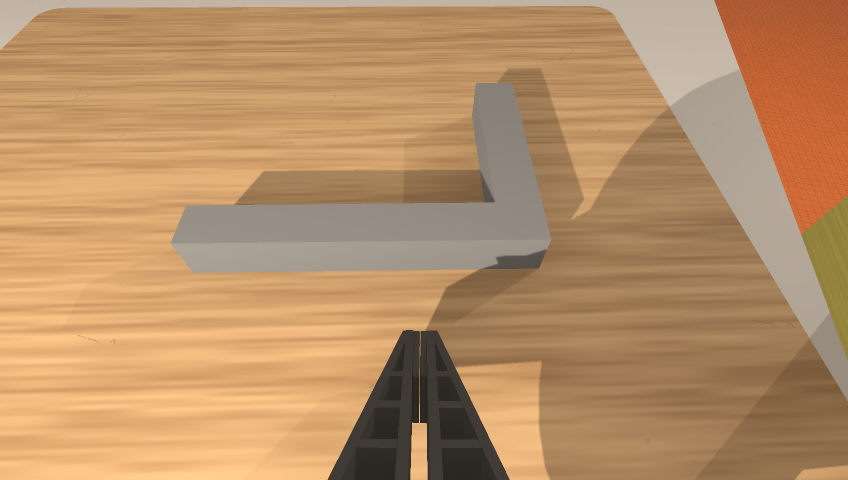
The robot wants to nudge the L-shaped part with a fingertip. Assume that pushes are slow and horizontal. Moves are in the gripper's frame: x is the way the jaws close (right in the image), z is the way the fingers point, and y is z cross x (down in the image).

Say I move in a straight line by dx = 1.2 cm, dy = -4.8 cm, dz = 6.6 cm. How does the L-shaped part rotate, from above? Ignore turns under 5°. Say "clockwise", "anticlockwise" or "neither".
anticlockwise
